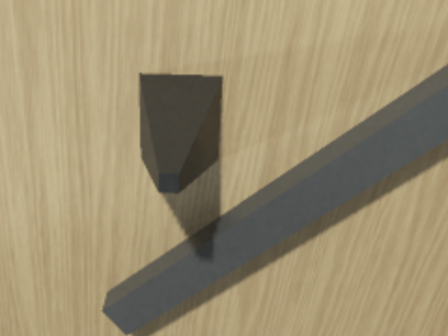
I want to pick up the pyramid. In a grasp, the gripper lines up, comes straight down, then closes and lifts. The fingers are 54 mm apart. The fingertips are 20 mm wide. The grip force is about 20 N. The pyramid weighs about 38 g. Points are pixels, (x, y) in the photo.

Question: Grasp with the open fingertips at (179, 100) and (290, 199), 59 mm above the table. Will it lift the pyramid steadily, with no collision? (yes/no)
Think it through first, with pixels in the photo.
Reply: Way in: clear.
The fingers overlap it by 7 mm from their tips.
They only catch its edge, so the first finger pushes it aside.
Answer: no
